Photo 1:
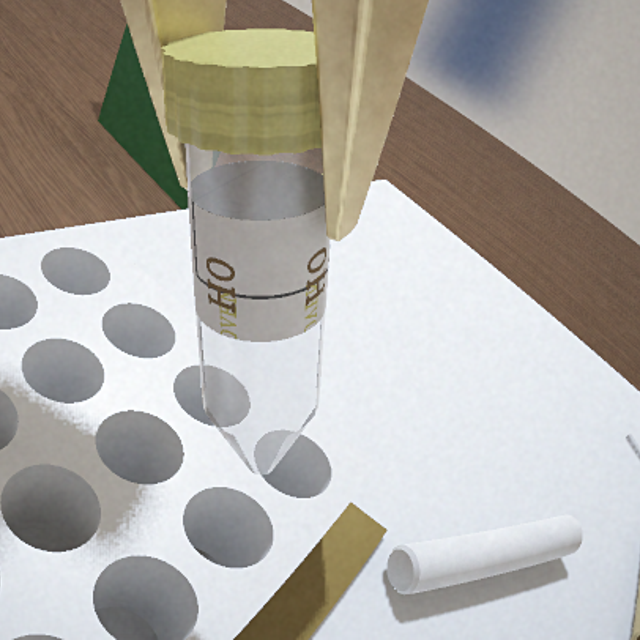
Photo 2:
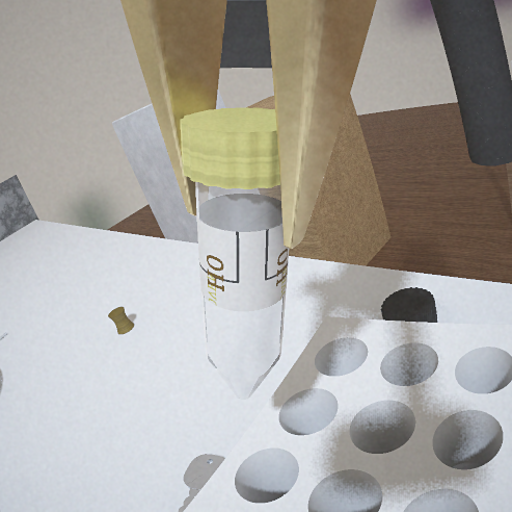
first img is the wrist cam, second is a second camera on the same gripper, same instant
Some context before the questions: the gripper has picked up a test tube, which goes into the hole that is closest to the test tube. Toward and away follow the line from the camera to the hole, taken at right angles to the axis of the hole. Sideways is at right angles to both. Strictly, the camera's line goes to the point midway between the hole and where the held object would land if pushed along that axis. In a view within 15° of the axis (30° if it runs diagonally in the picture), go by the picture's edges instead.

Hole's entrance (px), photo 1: (229, 526)
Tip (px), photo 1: (261, 465)
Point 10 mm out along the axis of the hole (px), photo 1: (240, 510)
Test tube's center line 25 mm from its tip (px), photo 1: (260, 391)
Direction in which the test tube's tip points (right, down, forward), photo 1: [0.00, 0.89, 0.45]
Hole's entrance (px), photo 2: (266, 474)
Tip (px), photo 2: (243, 393)
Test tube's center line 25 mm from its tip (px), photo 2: (243, 344)
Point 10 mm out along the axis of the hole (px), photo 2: (258, 462)
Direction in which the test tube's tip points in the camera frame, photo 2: [0.00, 0.89, 0.45]
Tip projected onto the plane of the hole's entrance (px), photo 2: (279, 457)
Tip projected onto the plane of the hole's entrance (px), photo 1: (206, 544)
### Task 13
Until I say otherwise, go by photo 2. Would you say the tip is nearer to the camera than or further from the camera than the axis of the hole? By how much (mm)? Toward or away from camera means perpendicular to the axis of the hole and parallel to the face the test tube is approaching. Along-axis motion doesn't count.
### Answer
5 mm further
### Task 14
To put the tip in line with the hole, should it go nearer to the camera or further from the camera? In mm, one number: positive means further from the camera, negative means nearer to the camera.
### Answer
-5
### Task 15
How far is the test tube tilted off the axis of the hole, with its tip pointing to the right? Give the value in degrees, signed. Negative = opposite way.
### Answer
-18
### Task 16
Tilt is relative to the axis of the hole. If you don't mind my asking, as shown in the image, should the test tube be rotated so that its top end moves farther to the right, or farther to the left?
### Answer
Its top end should move 18° farther to the left.
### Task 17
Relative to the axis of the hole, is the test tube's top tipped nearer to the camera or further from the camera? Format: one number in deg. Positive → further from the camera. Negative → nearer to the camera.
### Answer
-12
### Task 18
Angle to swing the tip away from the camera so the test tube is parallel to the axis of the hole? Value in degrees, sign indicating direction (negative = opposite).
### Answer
-12
